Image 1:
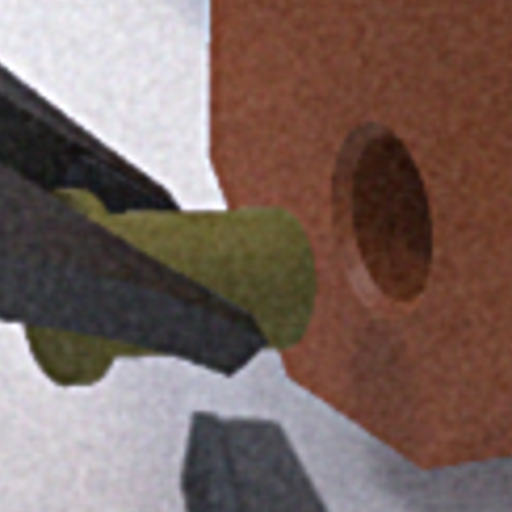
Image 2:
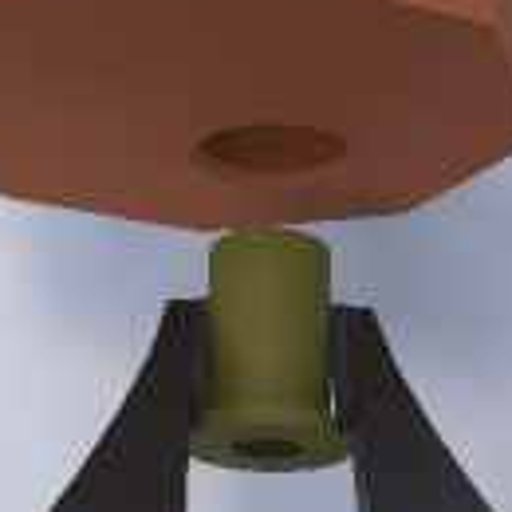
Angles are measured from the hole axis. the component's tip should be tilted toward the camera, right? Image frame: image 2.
yes
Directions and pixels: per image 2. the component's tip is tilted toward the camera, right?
no
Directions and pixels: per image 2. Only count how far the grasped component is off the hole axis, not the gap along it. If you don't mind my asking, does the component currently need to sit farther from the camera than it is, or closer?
closer
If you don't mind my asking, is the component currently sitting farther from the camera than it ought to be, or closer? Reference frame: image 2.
farther
